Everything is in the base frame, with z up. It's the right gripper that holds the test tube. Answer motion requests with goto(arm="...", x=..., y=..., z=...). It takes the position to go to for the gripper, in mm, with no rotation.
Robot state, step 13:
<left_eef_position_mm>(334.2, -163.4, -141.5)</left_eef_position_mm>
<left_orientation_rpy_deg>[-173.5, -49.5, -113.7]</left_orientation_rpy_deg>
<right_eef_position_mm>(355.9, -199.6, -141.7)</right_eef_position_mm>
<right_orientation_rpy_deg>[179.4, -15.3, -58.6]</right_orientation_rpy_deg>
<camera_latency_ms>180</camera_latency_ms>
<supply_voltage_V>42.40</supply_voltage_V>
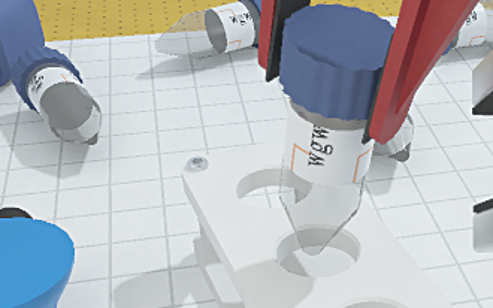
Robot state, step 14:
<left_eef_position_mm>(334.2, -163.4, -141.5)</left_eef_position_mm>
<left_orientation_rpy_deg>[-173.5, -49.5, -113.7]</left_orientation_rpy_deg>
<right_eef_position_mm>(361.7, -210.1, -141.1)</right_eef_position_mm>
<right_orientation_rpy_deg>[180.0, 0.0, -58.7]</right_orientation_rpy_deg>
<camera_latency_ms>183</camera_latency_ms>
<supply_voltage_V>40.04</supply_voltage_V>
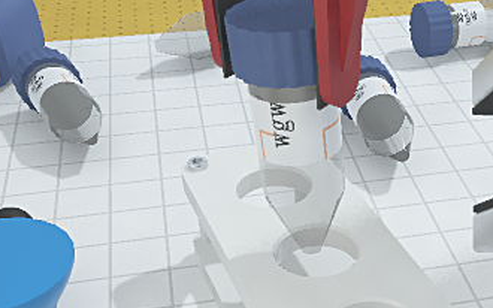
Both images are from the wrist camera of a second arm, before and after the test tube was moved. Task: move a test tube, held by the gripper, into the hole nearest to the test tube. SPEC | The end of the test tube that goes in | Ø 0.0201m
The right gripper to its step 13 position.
goto(arm="right", x=355.9, y=-199.6, z=-141.7)
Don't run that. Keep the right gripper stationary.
goto(arm="right", x=361.7, y=-210.1, z=-141.1)
